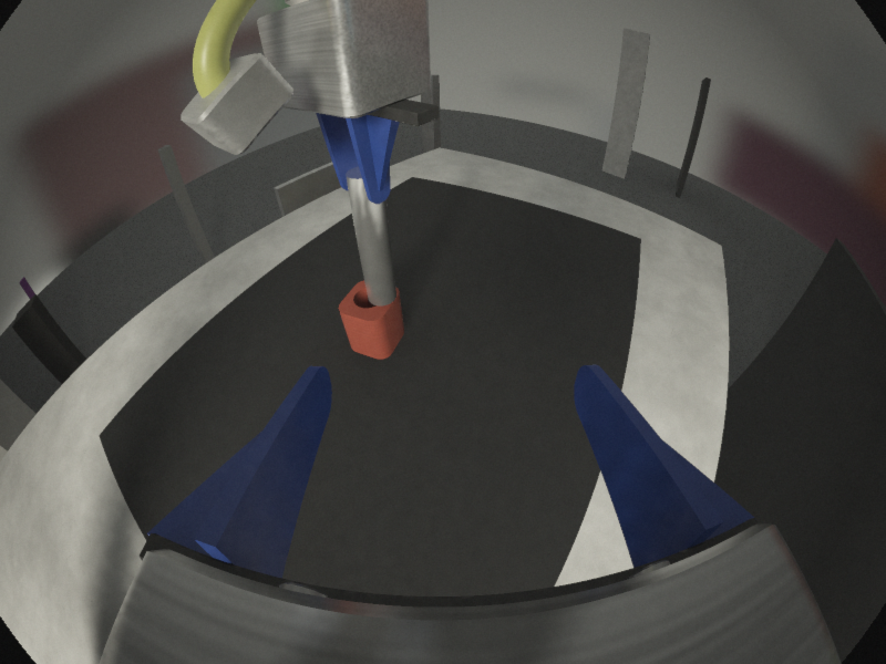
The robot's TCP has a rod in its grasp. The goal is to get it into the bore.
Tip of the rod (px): (382, 295)
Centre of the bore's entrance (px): (368, 297)
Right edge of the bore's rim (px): (384, 293)
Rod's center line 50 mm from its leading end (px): (373, 240)
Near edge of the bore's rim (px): (370, 307)
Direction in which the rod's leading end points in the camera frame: [0.00, 0.66, 0.75]
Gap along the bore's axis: 4.7 mm
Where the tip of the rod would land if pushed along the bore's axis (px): (383, 300)
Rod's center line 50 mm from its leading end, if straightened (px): (372, 238)
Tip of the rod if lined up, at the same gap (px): (367, 292)

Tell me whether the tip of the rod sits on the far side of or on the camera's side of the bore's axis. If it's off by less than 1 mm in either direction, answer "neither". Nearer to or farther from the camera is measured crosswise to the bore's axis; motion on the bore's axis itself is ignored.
Camera's side

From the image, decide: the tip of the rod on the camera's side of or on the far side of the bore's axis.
Camera's side

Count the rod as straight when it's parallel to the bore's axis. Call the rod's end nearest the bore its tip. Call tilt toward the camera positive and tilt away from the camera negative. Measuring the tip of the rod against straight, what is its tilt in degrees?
-3°

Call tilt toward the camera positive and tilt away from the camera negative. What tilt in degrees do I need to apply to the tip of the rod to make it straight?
+3°

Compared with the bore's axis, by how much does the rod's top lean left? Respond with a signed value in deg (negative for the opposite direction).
-1

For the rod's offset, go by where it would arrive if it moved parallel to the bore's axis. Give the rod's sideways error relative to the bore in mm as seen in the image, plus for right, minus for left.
+10.2 mm
